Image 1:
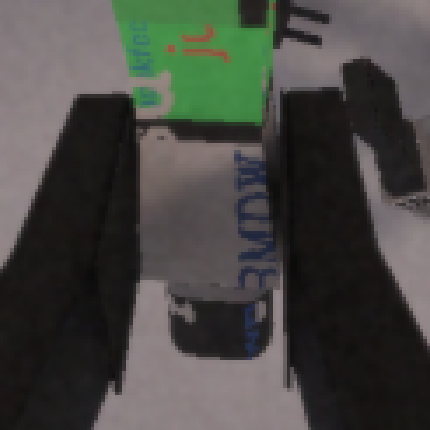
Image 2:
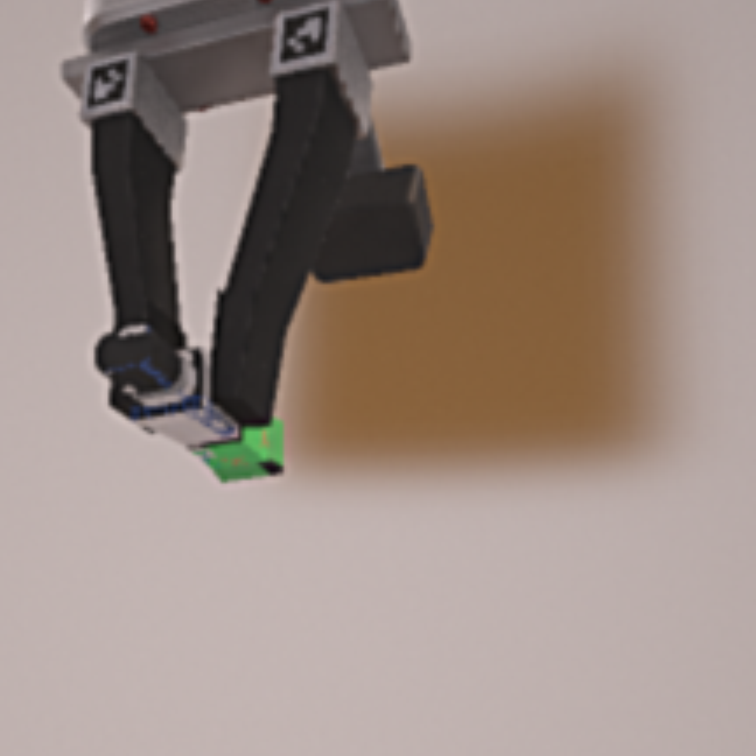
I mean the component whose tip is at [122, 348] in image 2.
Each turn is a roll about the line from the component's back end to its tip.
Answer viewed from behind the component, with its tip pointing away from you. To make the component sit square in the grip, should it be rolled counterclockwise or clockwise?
counterclockwise

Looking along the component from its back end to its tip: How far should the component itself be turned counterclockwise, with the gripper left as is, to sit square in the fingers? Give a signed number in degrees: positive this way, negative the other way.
6

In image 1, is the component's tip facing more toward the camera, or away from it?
away
